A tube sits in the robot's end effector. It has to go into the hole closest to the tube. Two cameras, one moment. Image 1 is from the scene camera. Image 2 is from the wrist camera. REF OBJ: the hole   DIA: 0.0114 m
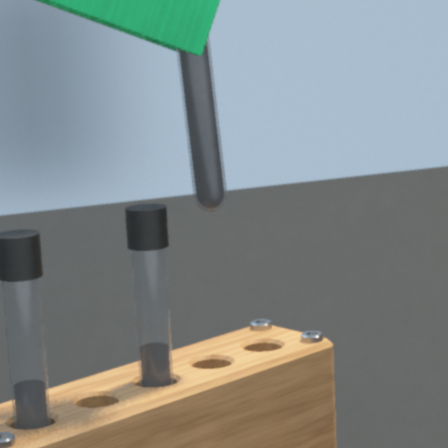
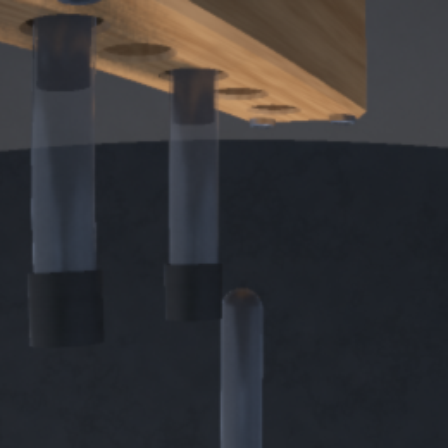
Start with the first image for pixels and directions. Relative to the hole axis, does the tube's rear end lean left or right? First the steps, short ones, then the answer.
Tip at (212, 210)
30 mm back along its center line: (199, 104)
If it were straight, that would be at (206, 103)
The difference has a component of 6.9 px left
At about 3.66 px/mm, that's 6.9 / 3.66 = 1.9 mm
Its rear end leans asin(1.9 / 30) = 4° that way, so its tip points right
So: Left
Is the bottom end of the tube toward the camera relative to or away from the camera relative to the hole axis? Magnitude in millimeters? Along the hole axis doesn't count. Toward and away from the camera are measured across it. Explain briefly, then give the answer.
The first image: tip at (212, 210), hole at (211, 361)
The second image: tip at (241, 288), hole at (238, 94)
Let g be the gap along the axis, d the offset away from the first image's camera, and s the offset to the right in the first image
s ≈ 2.5 mm
In the first image it looks 41.6 mm out along the axis: 0.95 g + 0.3 d = 41.6
In the second image it looks 0.9 mm across the axis (right is positive): 0.95 d - 0.31 s = 0.9
Solving: g = 43.2 mm, d = 1.8 mm
So: 1.8 mm away
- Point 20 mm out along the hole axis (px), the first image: (207, 293)
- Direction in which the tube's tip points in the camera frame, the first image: [0.12, 0.97, 0.21]
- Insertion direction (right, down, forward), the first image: [0.05, 0.98, 0.19]
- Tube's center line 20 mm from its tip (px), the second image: (241, 378)
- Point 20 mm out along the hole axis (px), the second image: (237, 183)
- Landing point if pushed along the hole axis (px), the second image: (242, 96)
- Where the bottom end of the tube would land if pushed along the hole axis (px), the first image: (220, 359)
